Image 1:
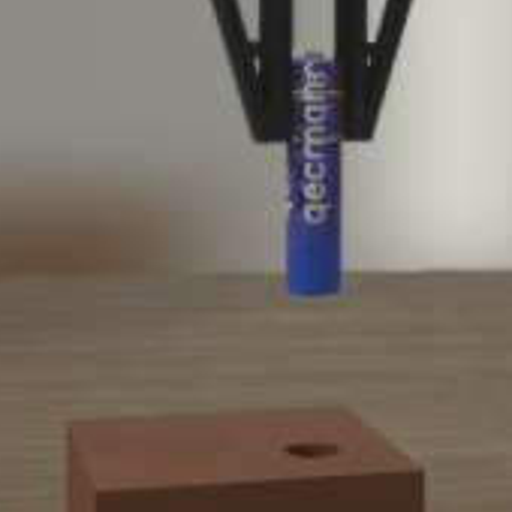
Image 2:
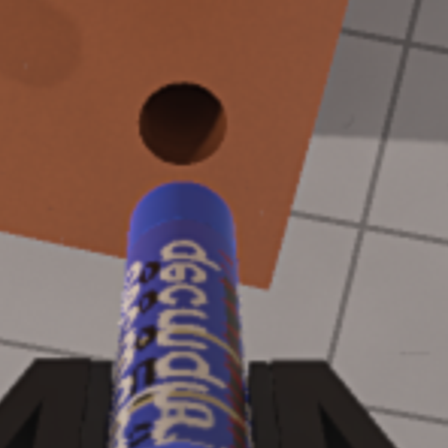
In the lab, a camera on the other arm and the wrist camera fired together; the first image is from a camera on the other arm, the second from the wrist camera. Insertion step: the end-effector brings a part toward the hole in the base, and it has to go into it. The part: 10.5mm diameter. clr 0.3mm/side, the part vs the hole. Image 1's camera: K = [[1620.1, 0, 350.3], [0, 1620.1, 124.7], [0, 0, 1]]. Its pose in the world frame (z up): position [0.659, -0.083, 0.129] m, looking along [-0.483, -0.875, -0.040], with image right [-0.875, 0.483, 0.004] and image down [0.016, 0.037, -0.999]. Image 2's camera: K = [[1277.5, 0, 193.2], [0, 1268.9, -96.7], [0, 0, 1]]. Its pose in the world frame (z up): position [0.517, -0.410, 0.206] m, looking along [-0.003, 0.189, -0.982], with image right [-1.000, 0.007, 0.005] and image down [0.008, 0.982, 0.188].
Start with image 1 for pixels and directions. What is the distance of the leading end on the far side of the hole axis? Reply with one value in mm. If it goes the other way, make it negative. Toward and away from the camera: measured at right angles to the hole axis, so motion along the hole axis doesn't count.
0.2
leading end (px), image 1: x=313, y=292
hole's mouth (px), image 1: x=313, y=450
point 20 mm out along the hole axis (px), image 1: x=313, y=345
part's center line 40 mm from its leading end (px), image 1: x=314, y=80
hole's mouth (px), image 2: x=182, y=123
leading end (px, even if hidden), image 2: x=182, y=228
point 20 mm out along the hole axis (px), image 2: x=182, y=189
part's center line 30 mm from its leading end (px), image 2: x=180, y=397
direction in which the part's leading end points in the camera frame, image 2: [0.00, -0.19, 0.98]
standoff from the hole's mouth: 30.0 mm
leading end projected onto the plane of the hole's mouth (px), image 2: x=183, y=122
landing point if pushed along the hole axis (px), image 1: x=312, y=450
